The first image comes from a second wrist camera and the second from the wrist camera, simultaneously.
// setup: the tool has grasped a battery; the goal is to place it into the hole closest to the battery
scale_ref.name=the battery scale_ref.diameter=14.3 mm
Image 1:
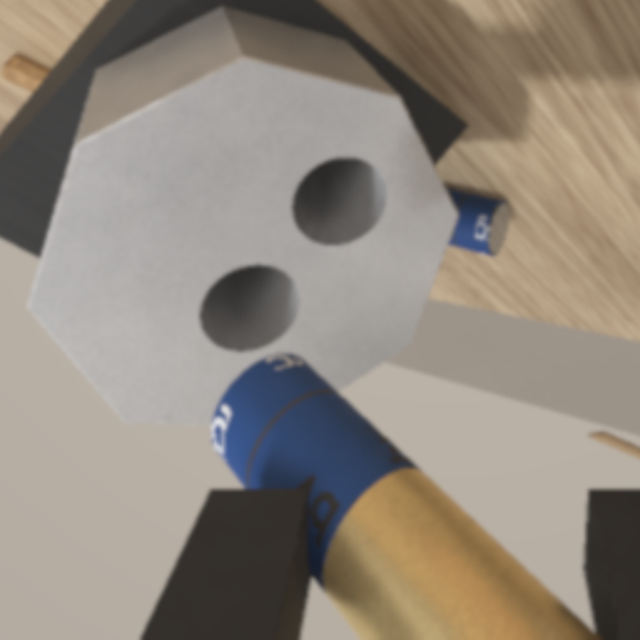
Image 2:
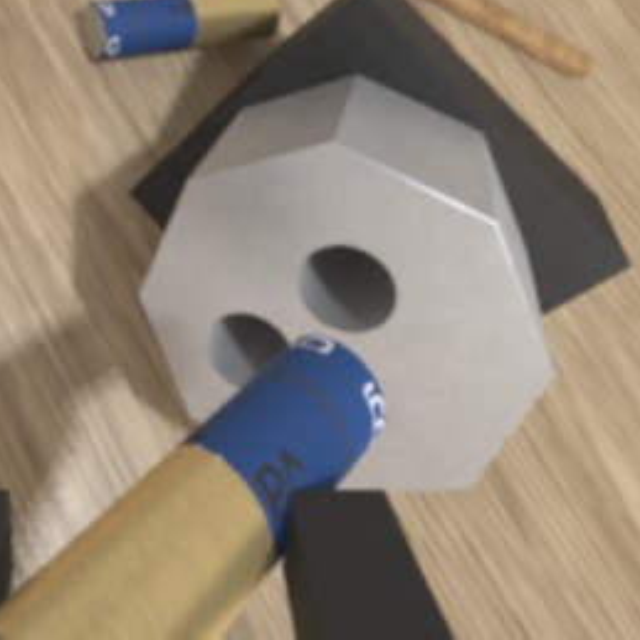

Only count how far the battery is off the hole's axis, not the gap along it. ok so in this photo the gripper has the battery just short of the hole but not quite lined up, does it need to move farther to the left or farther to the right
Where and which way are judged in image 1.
farther to the right
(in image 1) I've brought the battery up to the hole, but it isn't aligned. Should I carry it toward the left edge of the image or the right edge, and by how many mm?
The right edge, 0.9 mm
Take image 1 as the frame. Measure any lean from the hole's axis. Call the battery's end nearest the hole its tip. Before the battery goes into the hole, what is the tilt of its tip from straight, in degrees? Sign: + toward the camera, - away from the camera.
+2.2°
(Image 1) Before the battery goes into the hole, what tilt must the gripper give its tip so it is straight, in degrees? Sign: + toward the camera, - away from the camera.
-2.2°
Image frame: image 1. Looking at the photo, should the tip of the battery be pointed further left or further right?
It should be pointed further right.
